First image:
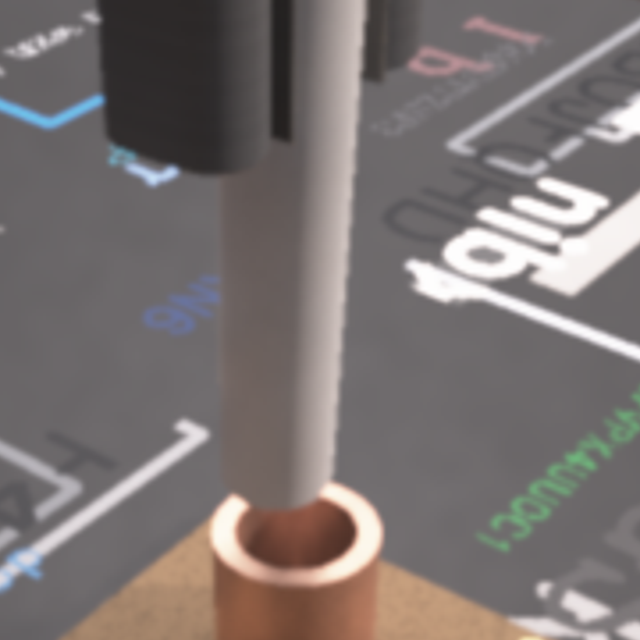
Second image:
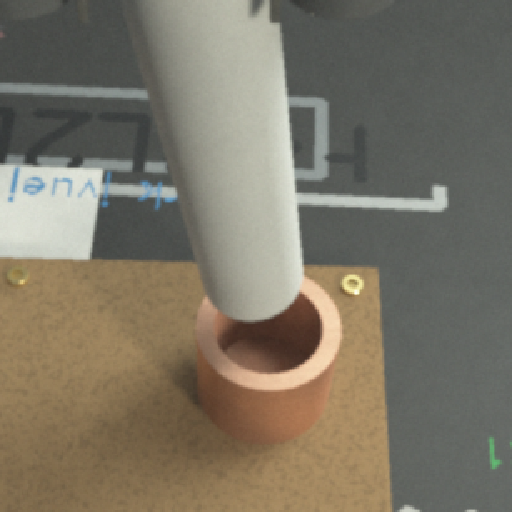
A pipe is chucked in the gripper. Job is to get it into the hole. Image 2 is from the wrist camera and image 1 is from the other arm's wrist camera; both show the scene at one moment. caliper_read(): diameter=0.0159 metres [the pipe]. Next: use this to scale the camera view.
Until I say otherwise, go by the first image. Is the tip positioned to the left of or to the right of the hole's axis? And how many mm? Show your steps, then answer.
Tip at (275, 468), hole at (296, 530)
Gap along the axis ≈ 12.6 mm
Pushed straight in, it lands at (275, 537)
Its miss has a component of 20.5 px to the left
Scale that way ≈ 6.87 px/mm
Offset = 20.5 / 6.87 = 3.0 mm
Answer: 3.0 mm left

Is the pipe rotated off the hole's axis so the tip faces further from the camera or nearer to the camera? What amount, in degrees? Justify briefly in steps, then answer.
If it were straight, the pipe would be seen about 53° from end-on
It's seen about 43° from end-on
Its top leans 53 - 43 = 10° nearer to the camera, so its tip points further from the camera
Answer: 10 deg further

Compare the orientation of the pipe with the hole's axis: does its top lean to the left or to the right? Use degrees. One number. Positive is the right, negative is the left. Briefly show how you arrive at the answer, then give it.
Tip at (275, 468)
50 mm back along its center line: (285, 183)
If it were straight, that would be at (276, 144)
The difference has a component of 9.7 px to the right
At about 8.24 px/mm, that's 9.7 / 8.24 = 1.2 mm
Its top leans asin(1.2 / 50) = 1° that way, so its tip points to the left
Answer: +1

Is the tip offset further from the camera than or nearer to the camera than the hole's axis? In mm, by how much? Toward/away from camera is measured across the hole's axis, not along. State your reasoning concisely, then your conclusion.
The first image: tip at (275, 468), hole at (296, 530)
The second image: tip at (252, 275), hole at (268, 326)
Let g be the gap along the axis, d the offset away from the first image's camera, and s the offset to the right in the first image
s ≈ -3.0 mm
In the first image it looks 8.7 mm out along the axis: 0.78 g + 0.63 d = 8.7
In the second image it looks -3.3 mm across the axis (right is positive): 0.76 d + 0.65 s = -3.3
Solving: g = 12.6 mm, d = -1.8 mm
Answer: 1.8 mm nearer
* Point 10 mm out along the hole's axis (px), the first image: (296, 476)
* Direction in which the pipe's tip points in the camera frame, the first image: [-0.03, 0.67, 0.74]
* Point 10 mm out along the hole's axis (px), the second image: (271, 293)
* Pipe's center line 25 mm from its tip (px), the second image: (235, 186)
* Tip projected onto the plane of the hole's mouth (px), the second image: (249, 319)
